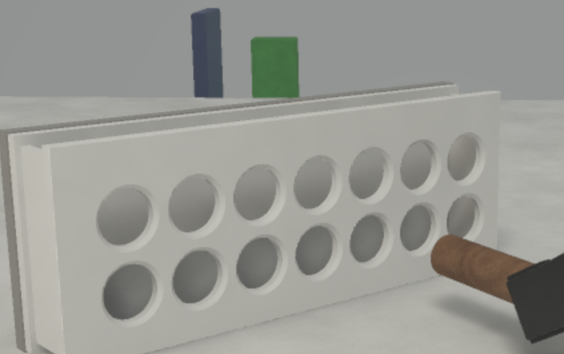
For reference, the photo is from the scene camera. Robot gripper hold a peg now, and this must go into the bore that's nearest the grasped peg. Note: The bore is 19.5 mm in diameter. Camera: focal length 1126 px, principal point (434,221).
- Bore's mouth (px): (371,240)
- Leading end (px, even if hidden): (445,254)
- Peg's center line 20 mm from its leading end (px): (480,267)
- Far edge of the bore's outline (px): (389,245)
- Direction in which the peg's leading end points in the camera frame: [-0.61, -0.21, 0.77]
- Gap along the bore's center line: 37 mm
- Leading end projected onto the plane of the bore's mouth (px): (380,234)
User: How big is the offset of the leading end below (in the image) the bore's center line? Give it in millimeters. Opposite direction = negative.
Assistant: -3
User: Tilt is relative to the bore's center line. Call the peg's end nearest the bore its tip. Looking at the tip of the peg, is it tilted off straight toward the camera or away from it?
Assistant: Away
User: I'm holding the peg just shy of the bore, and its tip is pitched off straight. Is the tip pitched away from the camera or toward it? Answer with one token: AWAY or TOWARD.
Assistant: AWAY
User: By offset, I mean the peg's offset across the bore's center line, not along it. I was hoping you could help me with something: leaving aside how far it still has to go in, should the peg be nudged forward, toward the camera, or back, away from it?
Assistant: forward
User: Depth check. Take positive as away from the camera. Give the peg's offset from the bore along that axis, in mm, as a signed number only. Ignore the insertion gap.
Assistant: +3
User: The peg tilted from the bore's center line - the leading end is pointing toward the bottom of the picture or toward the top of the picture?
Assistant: Up
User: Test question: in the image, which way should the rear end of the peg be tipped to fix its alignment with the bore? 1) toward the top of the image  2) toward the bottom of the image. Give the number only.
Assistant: 1
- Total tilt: 5 deg
